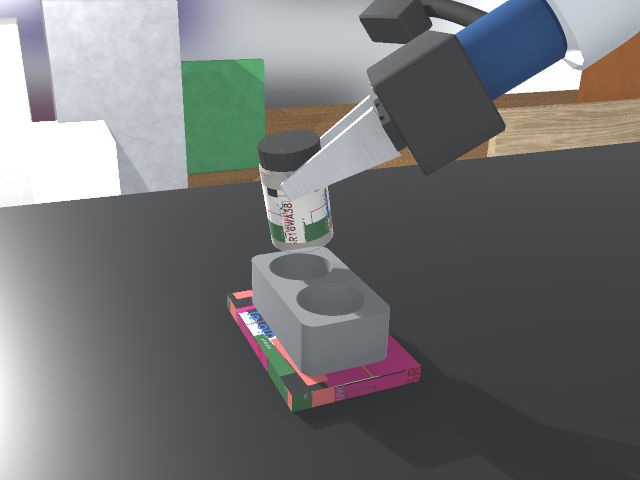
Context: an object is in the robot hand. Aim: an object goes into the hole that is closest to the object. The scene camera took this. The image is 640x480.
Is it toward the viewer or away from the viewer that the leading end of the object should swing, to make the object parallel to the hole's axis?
toward
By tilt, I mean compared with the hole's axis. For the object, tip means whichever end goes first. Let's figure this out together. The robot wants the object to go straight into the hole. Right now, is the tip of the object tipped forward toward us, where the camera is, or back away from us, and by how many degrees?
Back away from us, 7 degrees.
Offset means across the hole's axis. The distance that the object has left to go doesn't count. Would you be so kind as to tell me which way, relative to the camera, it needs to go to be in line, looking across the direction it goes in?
Toward the camera
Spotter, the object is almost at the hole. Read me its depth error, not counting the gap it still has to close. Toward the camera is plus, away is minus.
-5.6 mm
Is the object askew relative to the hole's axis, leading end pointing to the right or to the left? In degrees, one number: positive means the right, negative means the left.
8
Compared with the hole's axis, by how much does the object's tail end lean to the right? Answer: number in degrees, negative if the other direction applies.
-8
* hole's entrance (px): (300, 266)
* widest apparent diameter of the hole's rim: 63 px
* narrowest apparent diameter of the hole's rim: 27 px
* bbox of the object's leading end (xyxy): [275, 225, 330, 253]
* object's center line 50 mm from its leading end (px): (292, 171)
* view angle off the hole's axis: 65°
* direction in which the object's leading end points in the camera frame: [0.12, 0.86, 0.49]
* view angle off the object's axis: 61°
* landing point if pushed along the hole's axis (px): (302, 262)
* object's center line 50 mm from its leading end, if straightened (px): (303, 168)
